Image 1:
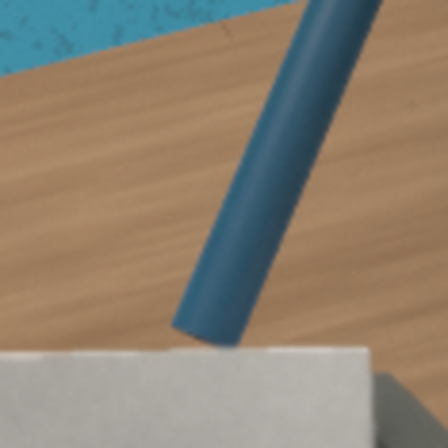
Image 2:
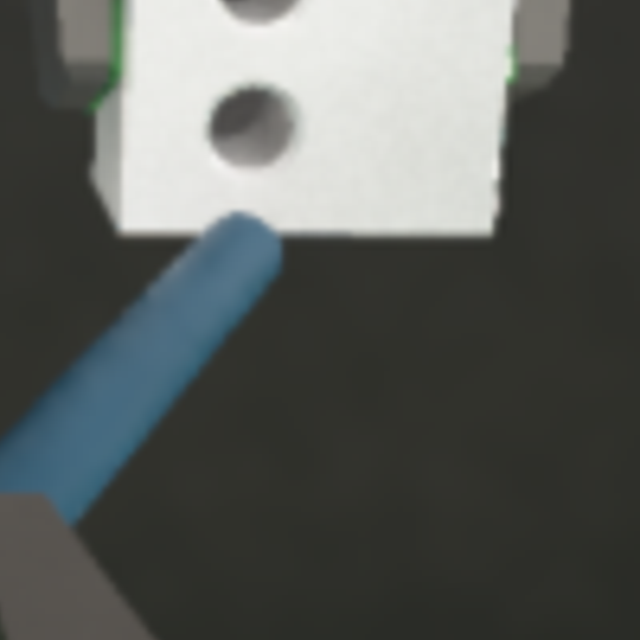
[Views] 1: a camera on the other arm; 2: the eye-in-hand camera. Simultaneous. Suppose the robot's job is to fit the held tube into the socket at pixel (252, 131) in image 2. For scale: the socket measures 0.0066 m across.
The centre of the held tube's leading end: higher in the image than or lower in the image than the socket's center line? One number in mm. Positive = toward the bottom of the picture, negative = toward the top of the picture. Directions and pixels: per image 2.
9.1

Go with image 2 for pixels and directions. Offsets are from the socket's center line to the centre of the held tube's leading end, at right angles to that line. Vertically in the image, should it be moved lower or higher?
Higher

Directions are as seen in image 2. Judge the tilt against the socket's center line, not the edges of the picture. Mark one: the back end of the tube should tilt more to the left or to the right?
right

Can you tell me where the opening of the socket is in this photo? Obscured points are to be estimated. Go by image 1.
(200, 355)

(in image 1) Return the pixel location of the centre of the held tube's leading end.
(202, 340)

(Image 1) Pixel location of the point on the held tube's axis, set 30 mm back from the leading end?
(330, 37)

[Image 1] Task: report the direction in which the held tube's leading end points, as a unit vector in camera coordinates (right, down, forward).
[-0.40, 0.91, -0.13]

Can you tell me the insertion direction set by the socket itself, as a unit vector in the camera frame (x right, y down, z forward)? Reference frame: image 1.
[0.02, 0.99, -0.12]

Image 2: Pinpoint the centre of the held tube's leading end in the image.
(241, 251)

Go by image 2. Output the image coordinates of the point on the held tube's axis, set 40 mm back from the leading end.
(86, 425)

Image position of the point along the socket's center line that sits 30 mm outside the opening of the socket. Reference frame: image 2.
(345, 243)

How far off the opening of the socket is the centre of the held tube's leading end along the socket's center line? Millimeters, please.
1.5 mm

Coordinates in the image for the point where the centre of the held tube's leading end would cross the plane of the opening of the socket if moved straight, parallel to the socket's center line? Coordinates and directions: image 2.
(238, 246)

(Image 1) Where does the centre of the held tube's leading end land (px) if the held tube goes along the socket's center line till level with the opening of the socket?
(202, 356)

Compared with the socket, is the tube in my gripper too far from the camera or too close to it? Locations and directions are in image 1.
It's too far from the camera.

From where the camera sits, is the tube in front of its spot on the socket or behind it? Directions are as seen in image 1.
behind
